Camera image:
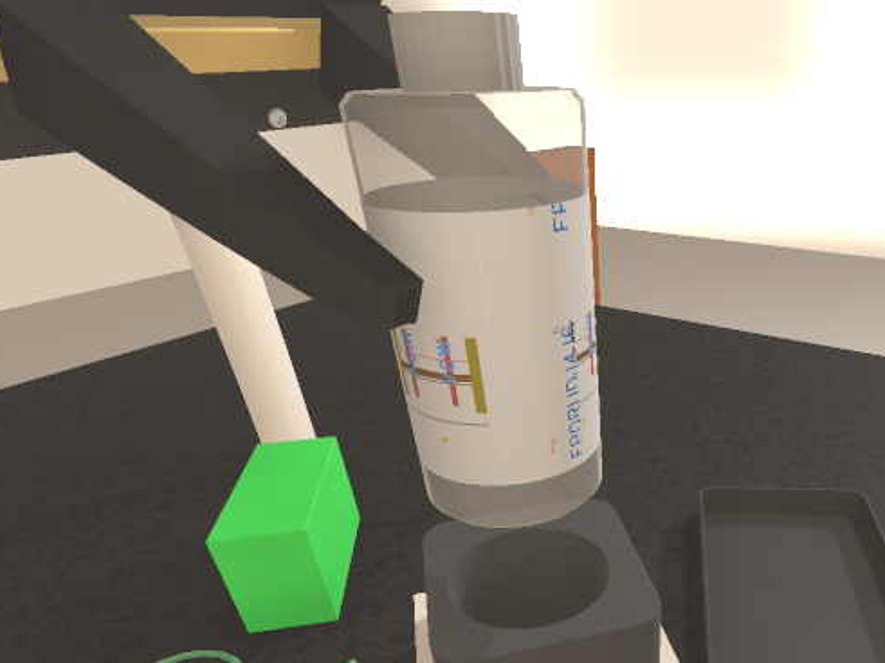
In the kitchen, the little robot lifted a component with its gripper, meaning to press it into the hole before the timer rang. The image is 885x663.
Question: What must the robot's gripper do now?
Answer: It's lined up and straight, so guide it straight in.
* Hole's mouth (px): (529, 573)
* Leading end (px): (516, 482)
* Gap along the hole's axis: 33 mm
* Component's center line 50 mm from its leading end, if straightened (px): (493, 304)
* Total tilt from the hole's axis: 0 degrees
